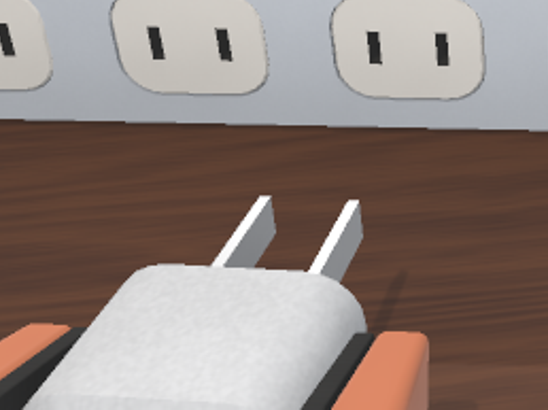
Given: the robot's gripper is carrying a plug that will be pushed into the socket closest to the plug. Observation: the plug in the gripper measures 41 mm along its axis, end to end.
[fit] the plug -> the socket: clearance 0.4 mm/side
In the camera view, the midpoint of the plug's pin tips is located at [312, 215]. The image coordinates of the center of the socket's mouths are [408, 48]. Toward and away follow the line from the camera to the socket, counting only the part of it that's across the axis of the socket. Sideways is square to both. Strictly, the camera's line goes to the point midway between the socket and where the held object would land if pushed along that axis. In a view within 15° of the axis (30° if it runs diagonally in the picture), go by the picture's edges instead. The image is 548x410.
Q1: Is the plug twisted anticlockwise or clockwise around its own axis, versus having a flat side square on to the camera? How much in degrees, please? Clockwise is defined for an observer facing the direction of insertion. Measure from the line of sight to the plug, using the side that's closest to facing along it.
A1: Anticlockwise, 31°
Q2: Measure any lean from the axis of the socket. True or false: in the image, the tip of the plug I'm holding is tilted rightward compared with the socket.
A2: True
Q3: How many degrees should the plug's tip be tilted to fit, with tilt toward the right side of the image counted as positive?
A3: -3°
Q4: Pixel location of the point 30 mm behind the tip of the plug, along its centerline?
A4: [206, 390]
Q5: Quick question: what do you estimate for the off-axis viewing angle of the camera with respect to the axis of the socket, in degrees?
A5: 34°
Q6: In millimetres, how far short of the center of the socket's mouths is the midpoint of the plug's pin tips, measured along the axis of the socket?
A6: 44.9 mm
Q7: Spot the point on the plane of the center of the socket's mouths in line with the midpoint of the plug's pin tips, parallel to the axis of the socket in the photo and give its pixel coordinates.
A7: [398, 50]
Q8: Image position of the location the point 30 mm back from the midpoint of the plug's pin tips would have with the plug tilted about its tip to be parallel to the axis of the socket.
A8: [218, 396]
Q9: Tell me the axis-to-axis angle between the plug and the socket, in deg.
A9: 3°
